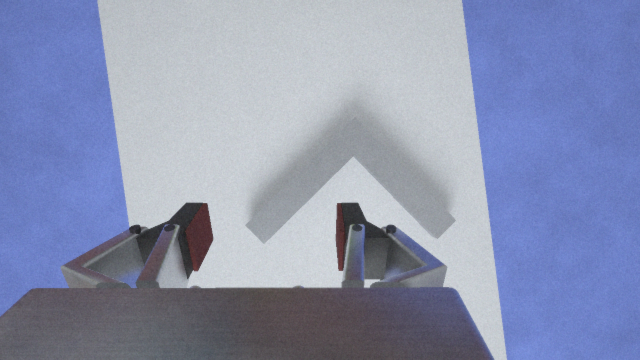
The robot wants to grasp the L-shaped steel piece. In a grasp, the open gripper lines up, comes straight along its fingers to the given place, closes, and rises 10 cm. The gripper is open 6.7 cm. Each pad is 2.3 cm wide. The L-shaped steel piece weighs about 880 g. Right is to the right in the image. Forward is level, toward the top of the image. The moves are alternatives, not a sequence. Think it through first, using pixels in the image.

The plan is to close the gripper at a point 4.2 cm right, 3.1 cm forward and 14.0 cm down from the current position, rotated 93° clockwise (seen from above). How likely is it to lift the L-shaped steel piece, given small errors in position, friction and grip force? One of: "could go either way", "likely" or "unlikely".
Open fingertips: [334, 203] and [337, 135]
Their height above the table: 1.2 cm
Way in: a finger hits the L-shaped steel piece at [338, 134].
Answer: unlikely

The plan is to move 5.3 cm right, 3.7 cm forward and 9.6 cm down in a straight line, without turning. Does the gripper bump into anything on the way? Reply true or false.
Path of the gripper's tip: [273, 221] to [351, 160]
Height above the table: 15.2 cm to 5.6 cm
Nothing is in the way.
Answer: false

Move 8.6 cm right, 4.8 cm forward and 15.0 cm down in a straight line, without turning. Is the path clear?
Path of the gripper's tip: [273, 221] to [378, 153]
Height above the table: 15.2 cm to 0.2 cm
After 15.7 cm, a finger hits the L-shaped steel piece at [324, 168].
Answer: No.

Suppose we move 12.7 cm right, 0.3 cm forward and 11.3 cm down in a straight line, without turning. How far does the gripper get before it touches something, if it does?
Path of the gripper's tip: [273, 221] to [432, 199]
Height above the table: 15.2 cm to 3.9 cm
Nothing is in the way.
Answer: All the way

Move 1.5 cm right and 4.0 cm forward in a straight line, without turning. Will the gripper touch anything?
Path of the gripper's tip: [273, 221] to [300, 146]
Height above the table: 15.2 cm to 15.2 cm
Nothing is in the way.
Answer: No.
